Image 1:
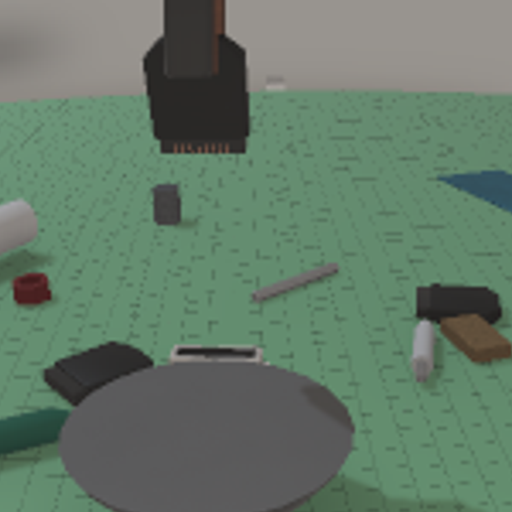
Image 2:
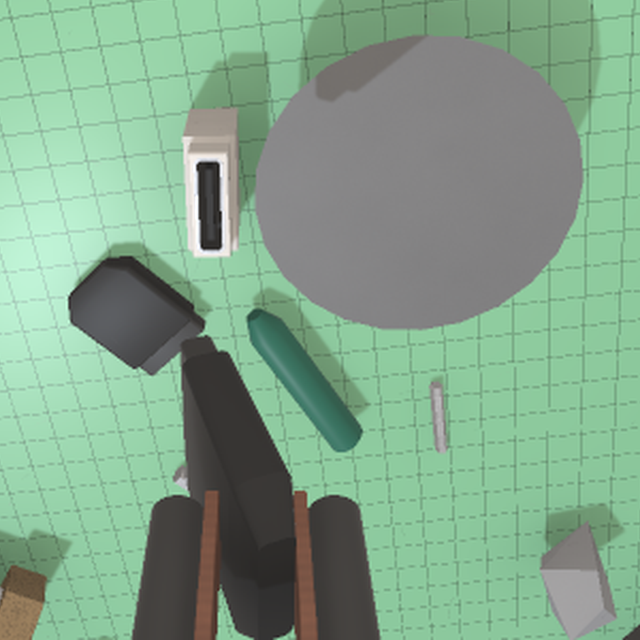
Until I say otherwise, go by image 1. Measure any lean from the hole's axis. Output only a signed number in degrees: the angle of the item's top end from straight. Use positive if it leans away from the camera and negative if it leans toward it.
-20
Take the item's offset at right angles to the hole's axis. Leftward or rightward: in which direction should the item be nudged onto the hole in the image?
Rightward
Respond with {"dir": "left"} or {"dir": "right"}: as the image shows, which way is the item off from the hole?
{"dir": "left"}
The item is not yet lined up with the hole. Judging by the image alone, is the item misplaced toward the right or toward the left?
Toward the left
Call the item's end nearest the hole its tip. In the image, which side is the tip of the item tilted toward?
Right
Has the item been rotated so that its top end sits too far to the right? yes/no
no
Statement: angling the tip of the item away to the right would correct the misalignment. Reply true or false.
false
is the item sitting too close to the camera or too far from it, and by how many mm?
too close to the camera, 2.0 mm
